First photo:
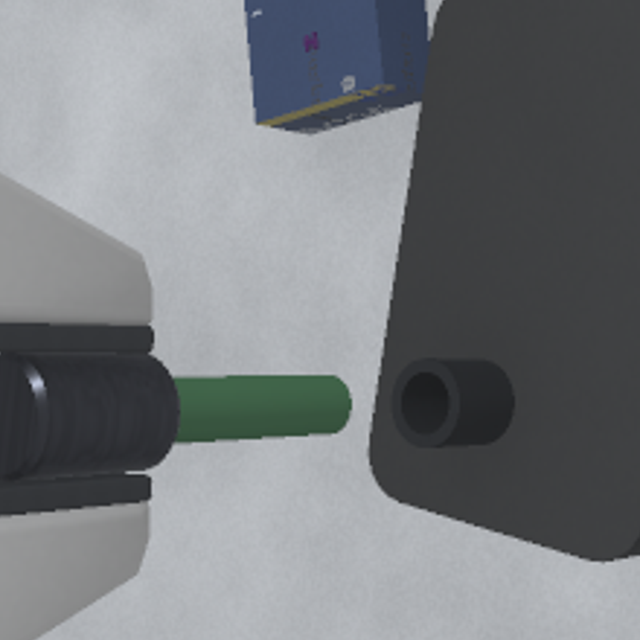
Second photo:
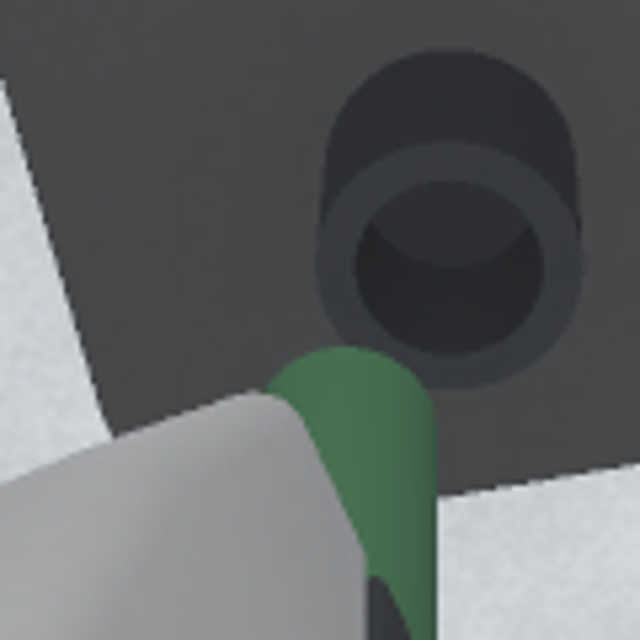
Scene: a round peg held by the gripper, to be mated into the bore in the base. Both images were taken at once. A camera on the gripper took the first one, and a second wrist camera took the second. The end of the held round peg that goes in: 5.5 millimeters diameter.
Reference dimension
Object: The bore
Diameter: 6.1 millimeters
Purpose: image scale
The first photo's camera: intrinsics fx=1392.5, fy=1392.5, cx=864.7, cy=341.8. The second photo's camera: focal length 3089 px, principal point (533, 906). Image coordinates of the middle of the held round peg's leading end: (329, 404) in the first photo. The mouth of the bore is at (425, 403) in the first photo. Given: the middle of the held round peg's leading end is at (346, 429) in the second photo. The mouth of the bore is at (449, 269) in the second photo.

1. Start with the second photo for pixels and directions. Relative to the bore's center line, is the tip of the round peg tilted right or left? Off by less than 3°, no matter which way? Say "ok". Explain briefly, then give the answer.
Tip at (346, 429)
10 mm back along its center line: (337, 601)
If it were straight, that would be at (334, 597)
The difference has a component of 2.6 px right
At about 36.08 px/mm, that's 2.6 / 36.08 = 0.1 mm
Its tail end leans asin(0.1 / 10) = 1° that way, so its tip points left
Final answer: ok
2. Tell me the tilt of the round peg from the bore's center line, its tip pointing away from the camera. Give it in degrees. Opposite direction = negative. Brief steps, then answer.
Tip at (346, 429)
10 mm back along its center line: (337, 601)
If it were straight, that would be at (334, 597)
The difference has a component of 4.2 px away from the camera
At about 31.11 px/mm, that's 4.2 / 31.11 = 0.1 mm
Its tail end leans asin(0.1 / 10) = 1° that way, so its tip points towards the camera
Final answer: -1
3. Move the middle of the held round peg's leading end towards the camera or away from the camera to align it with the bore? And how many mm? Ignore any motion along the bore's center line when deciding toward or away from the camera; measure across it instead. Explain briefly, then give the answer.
The second photo: tip at (346, 429), bore at (449, 269)
The first photo: tip at (329, 404), bore at (425, 403)
Let g be the gap along the axis, d the offset away from the second photo's camera, and s the offset to the right in the second photo
s ≈ -3.0 mm
In the second photo it looks 4.8 mm out along the axis: 0.42 g + 0.91 d + 0.03 s = 4.8
In the first photo it looks 8.4 mm out along the axis: 0.69 g + 0.32 d - 0.65 s = 8.4
Solving: g = 8.7 mm, d = 1.3 mm
Final answer: 1.3 mm towards
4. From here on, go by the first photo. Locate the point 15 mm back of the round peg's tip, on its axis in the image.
(187, 409)
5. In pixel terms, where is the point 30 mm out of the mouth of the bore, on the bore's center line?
(145, 408)
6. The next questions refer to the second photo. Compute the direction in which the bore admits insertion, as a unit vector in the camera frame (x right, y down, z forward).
[-0.02, -0.59, 0.81]
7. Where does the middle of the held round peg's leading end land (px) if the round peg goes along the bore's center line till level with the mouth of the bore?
(354, 305)
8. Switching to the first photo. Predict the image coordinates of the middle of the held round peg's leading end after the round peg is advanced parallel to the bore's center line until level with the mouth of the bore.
(398, 403)
